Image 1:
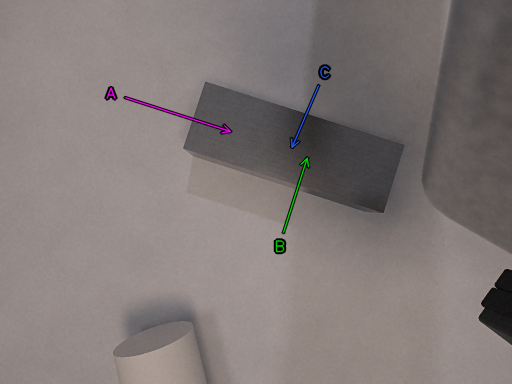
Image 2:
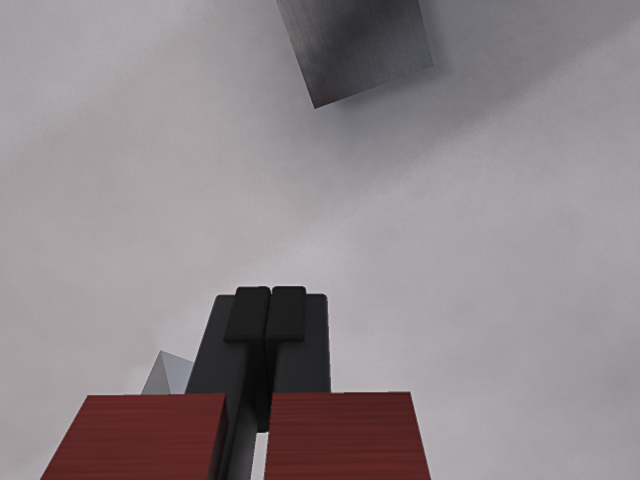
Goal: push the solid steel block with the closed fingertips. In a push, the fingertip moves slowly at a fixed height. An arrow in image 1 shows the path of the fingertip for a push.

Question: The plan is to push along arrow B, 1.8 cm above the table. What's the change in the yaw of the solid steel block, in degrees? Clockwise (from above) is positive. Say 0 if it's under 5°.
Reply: -20
